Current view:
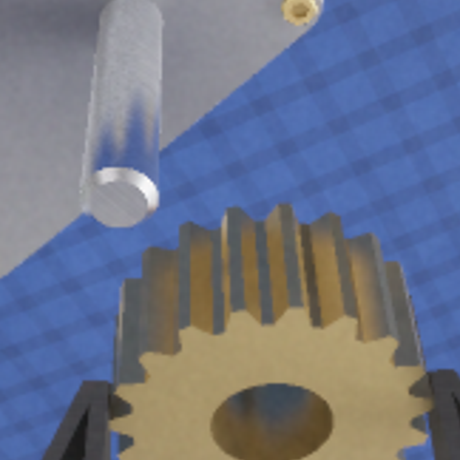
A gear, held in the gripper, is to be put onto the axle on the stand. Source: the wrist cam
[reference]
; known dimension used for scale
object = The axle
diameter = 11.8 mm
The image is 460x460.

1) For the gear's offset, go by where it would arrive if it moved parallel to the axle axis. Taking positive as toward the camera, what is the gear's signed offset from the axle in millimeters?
+12 mm
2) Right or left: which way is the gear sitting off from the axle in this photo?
right
